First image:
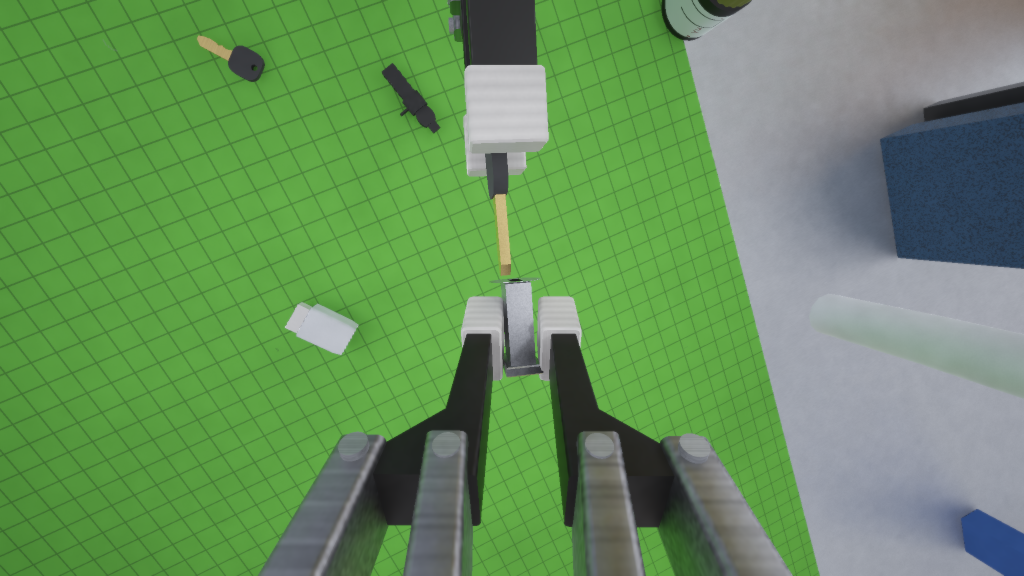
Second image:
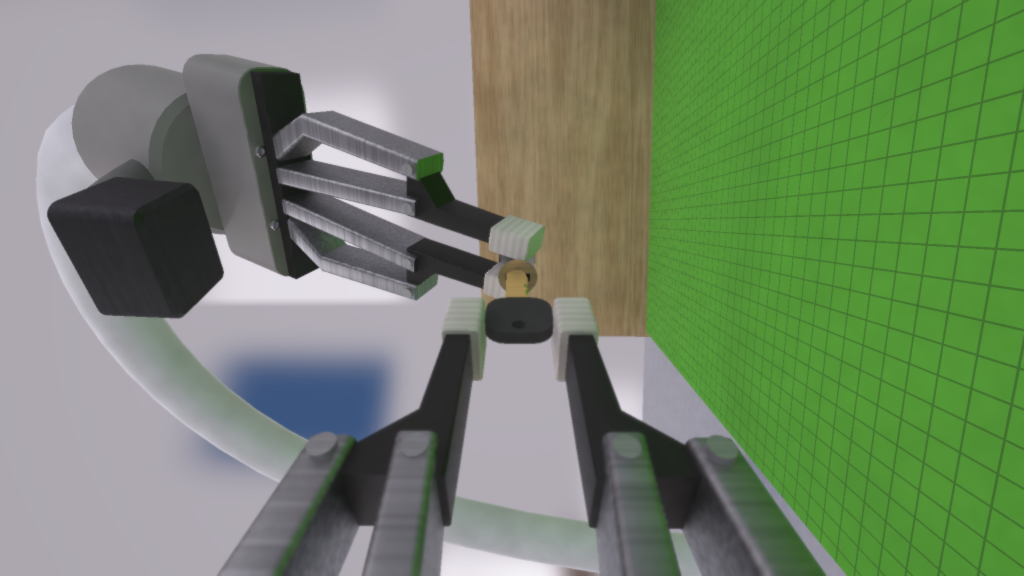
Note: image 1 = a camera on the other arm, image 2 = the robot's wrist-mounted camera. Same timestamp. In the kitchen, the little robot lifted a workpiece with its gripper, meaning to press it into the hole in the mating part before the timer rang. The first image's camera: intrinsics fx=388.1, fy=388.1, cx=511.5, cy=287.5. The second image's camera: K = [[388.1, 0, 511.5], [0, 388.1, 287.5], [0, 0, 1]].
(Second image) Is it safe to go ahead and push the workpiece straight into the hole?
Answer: No. Shift the workpiece 2 mm away from the camera. Then guide it straight in.
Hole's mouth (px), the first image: (514, 280)
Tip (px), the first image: (505, 275)
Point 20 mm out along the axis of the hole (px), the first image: (509, 204)
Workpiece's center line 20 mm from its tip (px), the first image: (498, 199)
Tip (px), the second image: (518, 273)
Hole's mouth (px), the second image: (517, 277)
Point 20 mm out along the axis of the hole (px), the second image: (518, 306)
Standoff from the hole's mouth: 2 mm
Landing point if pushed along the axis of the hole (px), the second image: (518, 271)
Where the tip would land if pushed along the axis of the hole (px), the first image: (505, 280)
